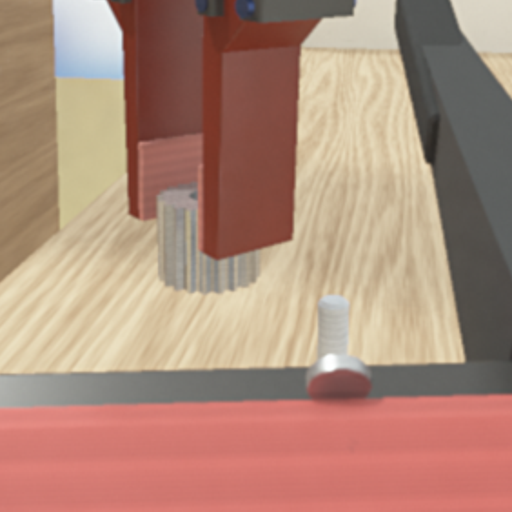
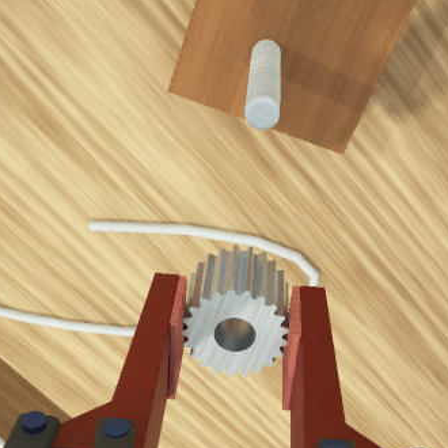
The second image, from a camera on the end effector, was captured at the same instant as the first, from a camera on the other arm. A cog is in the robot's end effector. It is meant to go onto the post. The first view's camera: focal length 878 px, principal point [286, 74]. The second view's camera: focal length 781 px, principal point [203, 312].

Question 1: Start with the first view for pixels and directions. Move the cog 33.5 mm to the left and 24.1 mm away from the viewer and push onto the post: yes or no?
No. That move goes the wrong way. Shift the cog 33.5 mm to the right and 24.1 mm away from the viewer. Then push it straight on.
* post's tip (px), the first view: [333, 299]
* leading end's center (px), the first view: [209, 274]
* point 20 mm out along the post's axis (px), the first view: [335, 231]
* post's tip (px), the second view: [262, 115]
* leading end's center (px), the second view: [238, 288]
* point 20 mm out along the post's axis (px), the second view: [259, 145]
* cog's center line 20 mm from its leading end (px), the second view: [234, 333]
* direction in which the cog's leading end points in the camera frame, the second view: [0.09, -0.56, 0.82]
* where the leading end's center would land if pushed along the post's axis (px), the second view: [241, 256]
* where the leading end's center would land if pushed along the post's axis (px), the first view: [209, 336]

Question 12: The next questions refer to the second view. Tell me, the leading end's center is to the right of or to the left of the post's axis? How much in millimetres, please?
left, 2.3 mm

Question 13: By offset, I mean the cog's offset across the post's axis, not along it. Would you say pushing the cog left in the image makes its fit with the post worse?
Yes
